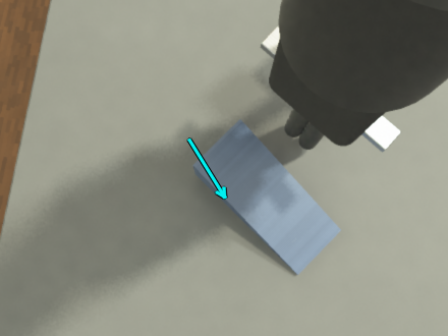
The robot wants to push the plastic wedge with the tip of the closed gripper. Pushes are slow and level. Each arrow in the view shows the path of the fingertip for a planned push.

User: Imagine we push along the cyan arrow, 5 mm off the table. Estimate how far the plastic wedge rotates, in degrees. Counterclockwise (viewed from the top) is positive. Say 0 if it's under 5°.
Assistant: 26
